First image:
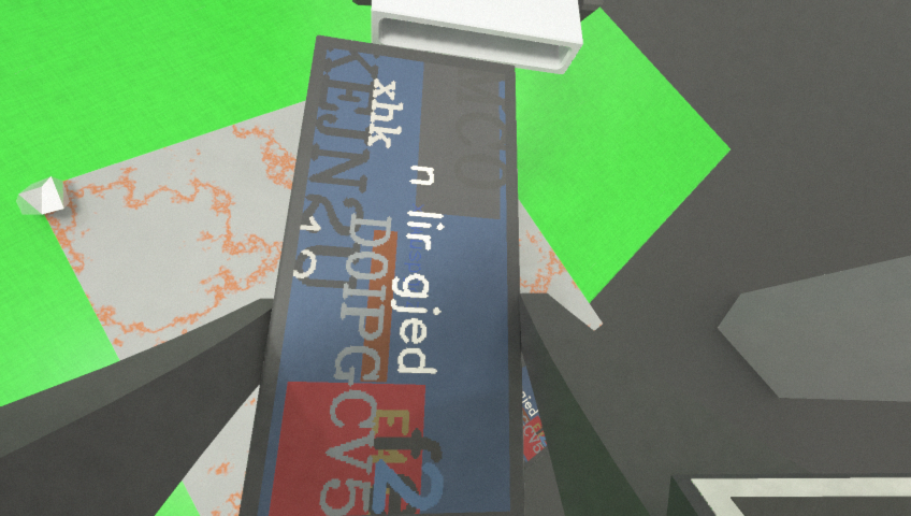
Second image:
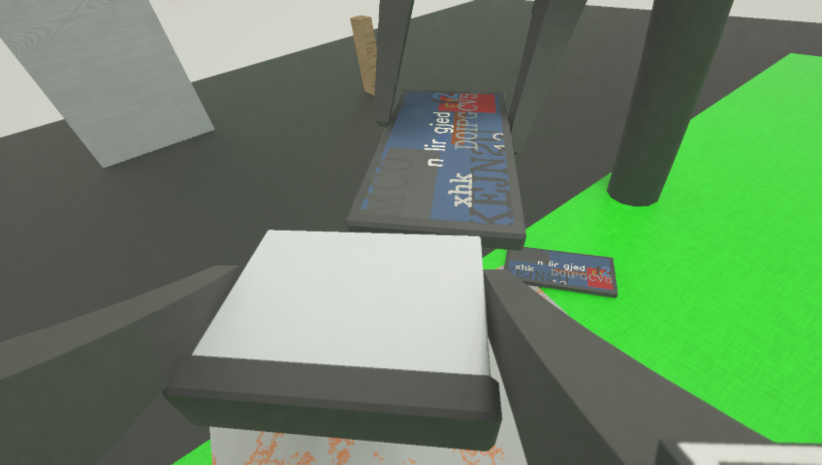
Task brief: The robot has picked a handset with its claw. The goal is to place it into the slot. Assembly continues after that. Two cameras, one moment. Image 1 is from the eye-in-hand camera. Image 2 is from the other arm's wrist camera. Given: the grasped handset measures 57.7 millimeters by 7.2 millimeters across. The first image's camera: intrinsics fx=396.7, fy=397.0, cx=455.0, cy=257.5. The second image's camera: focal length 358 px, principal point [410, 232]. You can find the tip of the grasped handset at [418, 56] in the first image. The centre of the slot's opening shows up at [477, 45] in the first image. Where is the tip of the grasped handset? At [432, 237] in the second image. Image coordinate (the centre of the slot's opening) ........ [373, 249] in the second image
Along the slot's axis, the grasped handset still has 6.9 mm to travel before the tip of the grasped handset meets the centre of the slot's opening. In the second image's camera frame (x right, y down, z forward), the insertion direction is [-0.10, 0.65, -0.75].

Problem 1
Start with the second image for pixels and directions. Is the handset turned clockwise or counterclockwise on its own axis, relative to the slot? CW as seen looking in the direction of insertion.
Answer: Counterclockwise

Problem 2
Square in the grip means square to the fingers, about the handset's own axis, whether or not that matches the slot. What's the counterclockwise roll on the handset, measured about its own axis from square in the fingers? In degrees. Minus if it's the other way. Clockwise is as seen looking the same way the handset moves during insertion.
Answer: -12

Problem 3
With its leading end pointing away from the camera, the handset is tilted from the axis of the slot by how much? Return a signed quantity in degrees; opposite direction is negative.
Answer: 1

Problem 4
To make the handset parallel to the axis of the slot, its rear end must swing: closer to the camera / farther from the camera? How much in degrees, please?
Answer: Farther, 1 degree

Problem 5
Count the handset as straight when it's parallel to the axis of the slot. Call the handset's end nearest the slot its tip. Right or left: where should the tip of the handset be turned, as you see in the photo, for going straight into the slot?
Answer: right

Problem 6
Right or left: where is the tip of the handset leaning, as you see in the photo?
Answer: left

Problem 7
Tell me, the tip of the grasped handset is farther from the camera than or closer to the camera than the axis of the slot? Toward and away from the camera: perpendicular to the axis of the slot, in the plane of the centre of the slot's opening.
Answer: Closer

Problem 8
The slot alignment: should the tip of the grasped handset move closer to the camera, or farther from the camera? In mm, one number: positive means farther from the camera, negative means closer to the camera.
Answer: 2.7
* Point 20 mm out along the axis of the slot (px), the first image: [479, 100]
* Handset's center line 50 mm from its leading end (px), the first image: [408, 212]
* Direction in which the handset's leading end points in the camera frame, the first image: [0.03, -0.96, 0.29]
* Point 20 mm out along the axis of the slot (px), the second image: [383, 210]
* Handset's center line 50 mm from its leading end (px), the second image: [443, 159]
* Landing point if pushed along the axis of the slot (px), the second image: [431, 252]
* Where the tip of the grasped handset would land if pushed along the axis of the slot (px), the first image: [419, 38]
